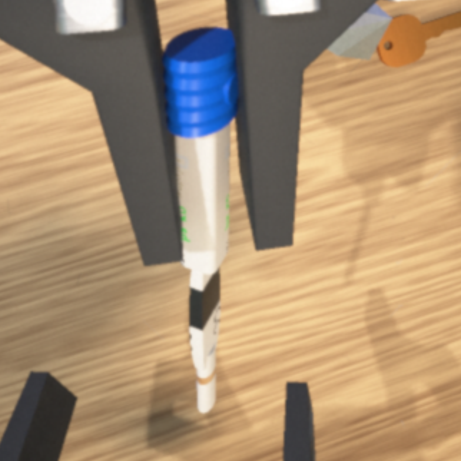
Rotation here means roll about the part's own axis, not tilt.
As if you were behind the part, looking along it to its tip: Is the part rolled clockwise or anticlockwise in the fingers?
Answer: clockwise
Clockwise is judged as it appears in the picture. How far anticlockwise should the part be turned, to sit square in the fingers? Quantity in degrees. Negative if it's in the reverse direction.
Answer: +30
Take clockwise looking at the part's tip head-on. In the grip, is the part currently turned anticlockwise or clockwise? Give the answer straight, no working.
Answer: anticlockwise
